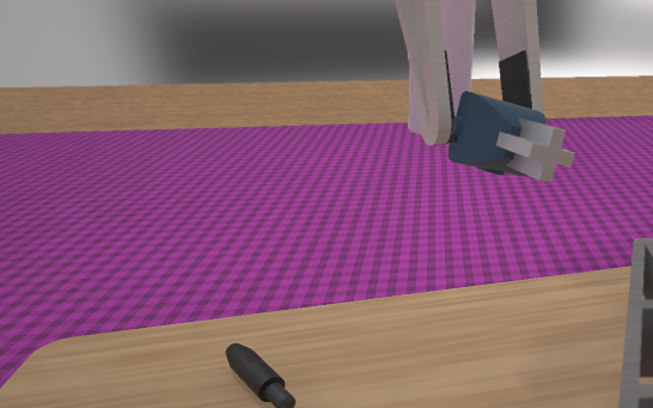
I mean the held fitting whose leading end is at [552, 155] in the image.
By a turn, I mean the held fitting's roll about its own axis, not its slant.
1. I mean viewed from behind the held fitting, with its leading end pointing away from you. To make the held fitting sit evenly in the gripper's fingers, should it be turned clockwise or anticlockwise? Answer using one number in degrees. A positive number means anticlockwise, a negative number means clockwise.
-16.1

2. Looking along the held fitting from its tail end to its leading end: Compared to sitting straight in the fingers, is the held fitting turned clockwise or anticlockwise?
Anticlockwise

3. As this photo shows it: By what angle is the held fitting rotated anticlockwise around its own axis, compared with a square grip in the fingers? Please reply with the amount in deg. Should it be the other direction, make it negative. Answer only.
-16.1

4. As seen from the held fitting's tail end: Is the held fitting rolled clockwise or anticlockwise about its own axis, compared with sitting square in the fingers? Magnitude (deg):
Anticlockwise, 16.1°
